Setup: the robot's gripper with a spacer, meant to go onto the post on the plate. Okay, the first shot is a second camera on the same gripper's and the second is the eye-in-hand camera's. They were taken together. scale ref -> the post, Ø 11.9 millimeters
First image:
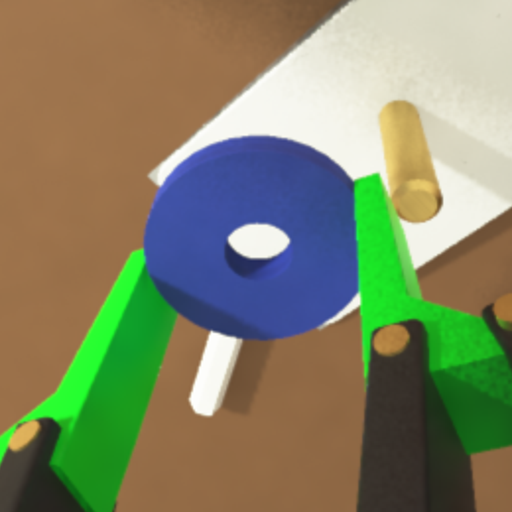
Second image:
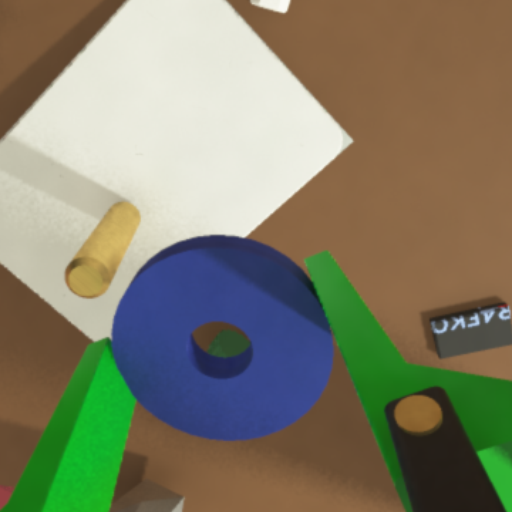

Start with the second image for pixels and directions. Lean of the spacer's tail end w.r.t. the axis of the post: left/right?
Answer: left
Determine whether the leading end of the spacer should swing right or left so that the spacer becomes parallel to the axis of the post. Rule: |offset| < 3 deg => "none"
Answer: left
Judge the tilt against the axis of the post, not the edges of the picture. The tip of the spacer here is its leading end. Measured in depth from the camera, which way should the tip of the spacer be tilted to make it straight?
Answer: Away from the camera
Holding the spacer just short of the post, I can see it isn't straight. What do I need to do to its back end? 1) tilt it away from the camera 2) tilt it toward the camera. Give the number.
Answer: 2
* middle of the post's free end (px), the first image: [417, 205]
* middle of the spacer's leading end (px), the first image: [259, 231]
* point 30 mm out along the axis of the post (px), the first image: [437, 295]
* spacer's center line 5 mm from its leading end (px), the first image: [258, 246]
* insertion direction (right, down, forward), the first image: [0.09, -0.40, 0.91]
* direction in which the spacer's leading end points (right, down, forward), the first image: [0.00, -0.40, 0.92]
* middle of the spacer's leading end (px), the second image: [222, 330]
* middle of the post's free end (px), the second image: [85, 280]
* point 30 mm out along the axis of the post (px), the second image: [40, 356]
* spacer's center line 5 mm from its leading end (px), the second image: [220, 344]
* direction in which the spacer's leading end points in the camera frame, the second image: [0.11, -0.28, 0.96]
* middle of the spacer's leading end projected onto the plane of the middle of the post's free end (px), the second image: [222, 291]
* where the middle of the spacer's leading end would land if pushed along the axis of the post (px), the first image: [267, 187]
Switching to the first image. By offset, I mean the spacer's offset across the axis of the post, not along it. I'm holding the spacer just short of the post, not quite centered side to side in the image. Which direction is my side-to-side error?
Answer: Leftward.
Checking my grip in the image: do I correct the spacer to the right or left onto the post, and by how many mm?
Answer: Right, 34.5 mm
